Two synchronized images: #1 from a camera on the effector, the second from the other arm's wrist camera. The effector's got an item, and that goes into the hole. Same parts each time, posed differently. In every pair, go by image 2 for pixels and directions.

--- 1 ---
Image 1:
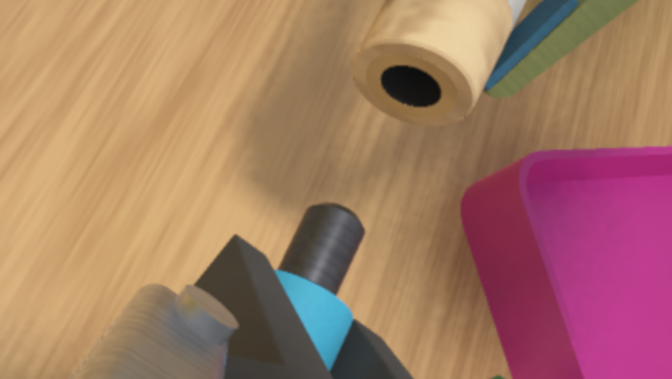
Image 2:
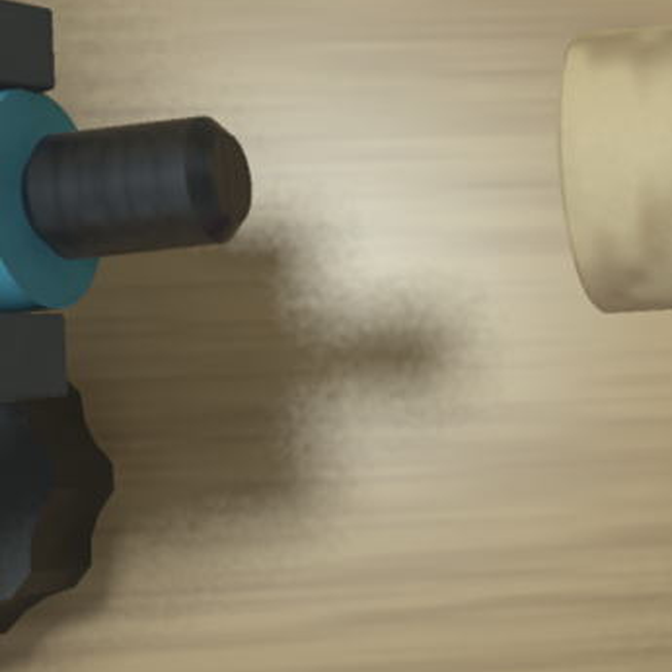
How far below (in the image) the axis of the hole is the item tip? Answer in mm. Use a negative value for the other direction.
-1.5
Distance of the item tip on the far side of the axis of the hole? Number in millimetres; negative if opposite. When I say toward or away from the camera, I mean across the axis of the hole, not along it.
-1.0
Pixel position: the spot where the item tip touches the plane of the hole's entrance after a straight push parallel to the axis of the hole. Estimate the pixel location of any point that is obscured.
[587, 152]
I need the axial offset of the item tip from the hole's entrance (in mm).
25.5

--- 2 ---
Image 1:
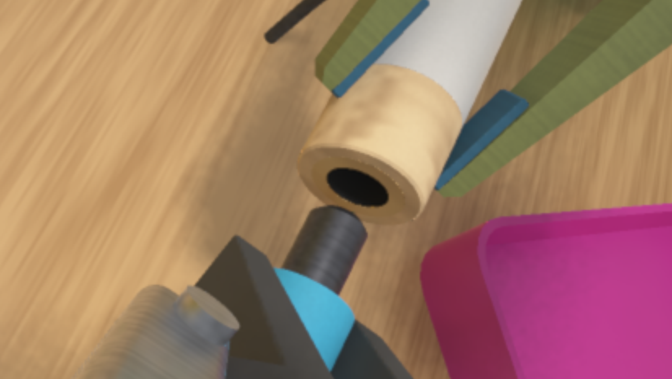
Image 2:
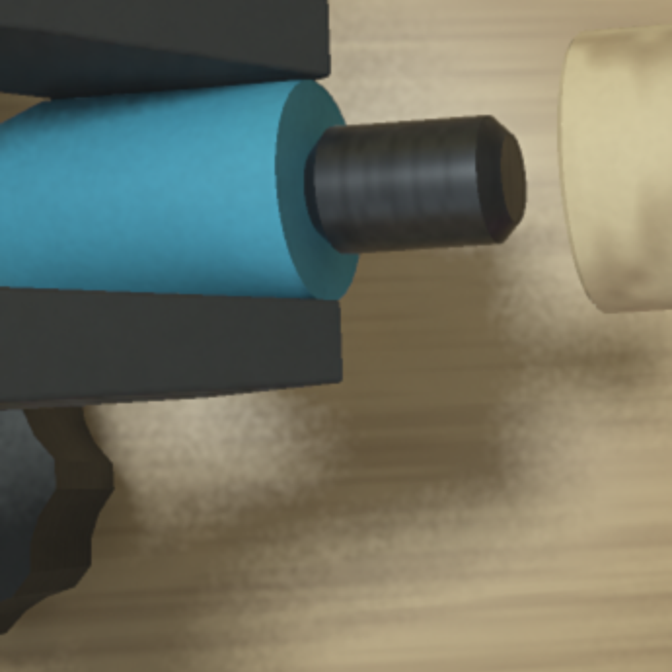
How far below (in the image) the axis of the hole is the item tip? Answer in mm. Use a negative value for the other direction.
-0.1
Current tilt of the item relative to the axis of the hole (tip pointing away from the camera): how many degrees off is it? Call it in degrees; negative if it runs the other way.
0
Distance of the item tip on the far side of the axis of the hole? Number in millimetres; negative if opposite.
0.0
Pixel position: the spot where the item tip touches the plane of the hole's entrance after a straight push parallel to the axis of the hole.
[592, 172]
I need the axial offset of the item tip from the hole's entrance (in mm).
5.6

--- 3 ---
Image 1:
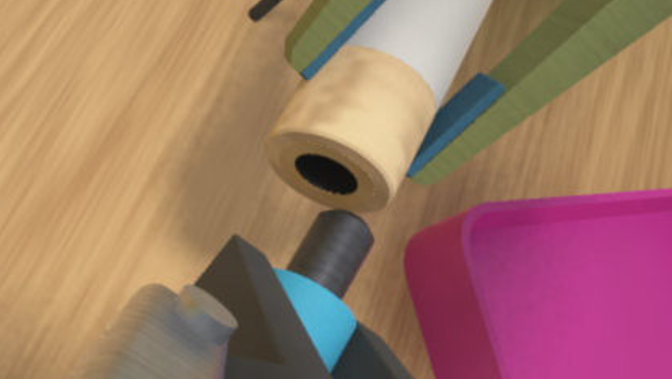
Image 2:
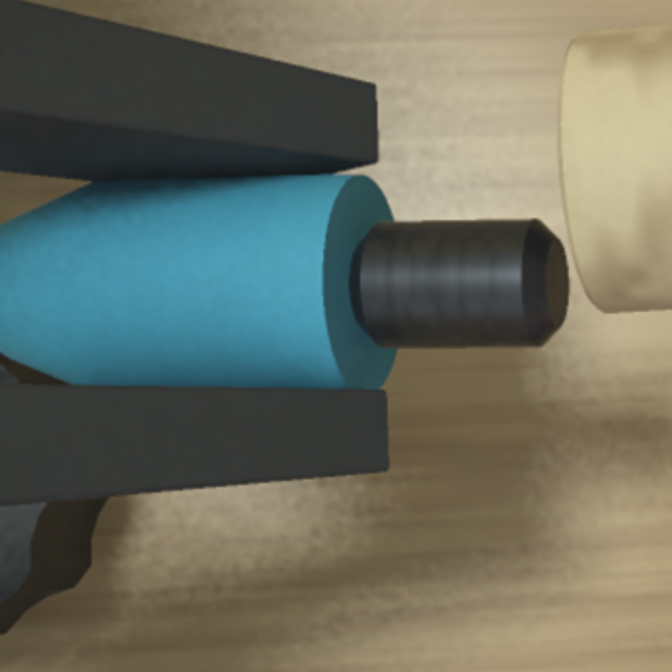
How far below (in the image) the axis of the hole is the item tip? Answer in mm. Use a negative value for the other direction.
7.4
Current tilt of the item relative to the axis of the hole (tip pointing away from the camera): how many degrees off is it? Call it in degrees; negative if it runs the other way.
-1
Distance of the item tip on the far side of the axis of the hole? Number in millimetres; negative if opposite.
0.3
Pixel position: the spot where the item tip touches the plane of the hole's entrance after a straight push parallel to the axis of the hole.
[601, 280]
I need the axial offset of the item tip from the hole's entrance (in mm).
3.1

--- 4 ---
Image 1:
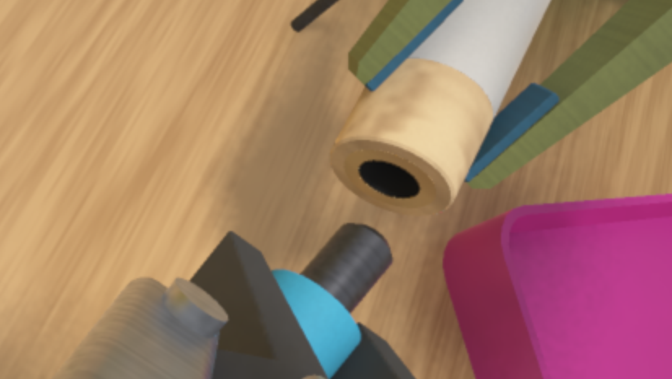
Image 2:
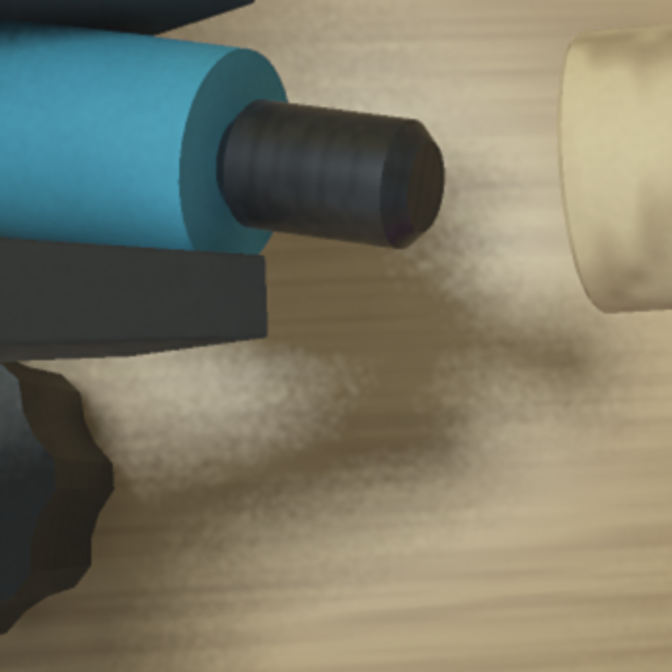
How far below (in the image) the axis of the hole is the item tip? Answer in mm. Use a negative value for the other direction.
0.1
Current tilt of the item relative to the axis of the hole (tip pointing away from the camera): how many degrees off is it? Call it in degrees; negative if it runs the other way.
-5
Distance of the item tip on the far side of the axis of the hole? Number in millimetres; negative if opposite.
-2.5
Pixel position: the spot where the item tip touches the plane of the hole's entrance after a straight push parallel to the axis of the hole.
[584, 176]
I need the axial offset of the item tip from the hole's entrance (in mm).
11.1

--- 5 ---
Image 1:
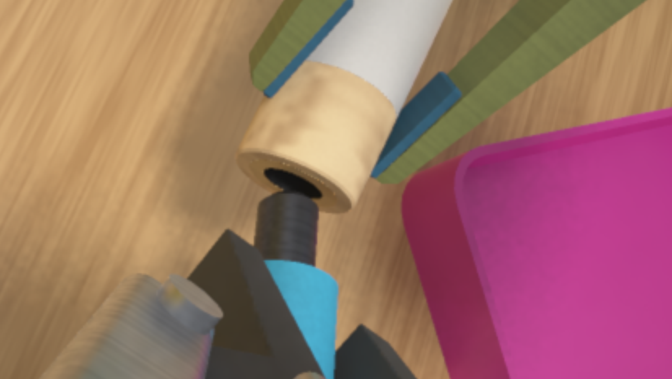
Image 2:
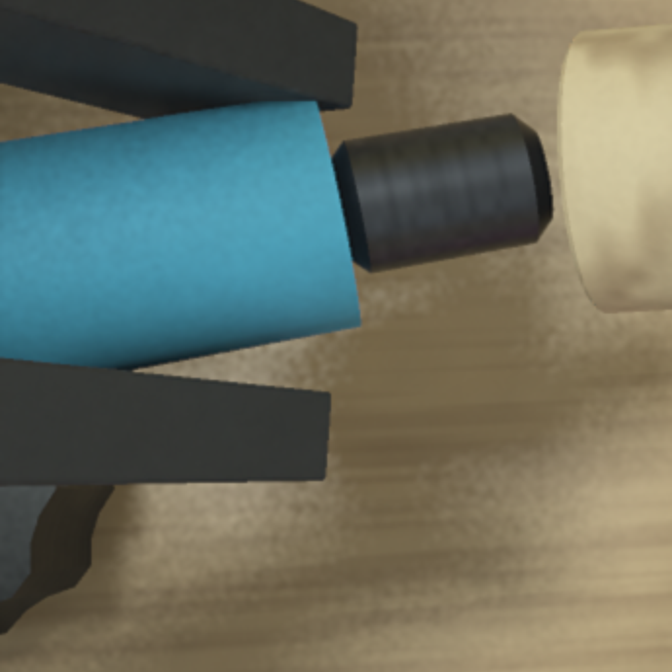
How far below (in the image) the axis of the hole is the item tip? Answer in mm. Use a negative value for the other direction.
-0.1
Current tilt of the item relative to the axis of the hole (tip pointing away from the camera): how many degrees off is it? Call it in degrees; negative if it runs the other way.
24
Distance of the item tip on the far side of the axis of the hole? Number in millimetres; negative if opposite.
-1.4
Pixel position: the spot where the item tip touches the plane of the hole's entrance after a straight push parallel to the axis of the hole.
[587, 172]
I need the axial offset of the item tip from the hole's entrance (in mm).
3.2

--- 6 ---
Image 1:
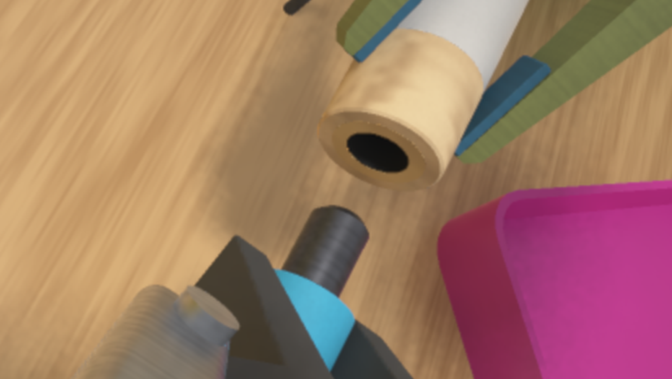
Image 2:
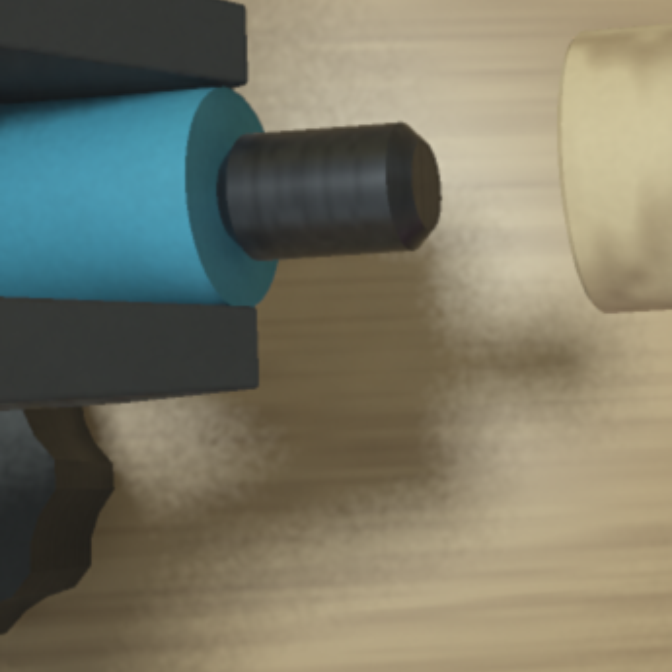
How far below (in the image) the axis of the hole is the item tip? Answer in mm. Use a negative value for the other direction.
0.0
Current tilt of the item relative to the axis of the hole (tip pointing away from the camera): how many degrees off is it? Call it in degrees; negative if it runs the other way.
0
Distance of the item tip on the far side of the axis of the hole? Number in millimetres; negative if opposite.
0.0
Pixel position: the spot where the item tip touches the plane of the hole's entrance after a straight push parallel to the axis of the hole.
[592, 173]
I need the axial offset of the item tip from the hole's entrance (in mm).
11.9
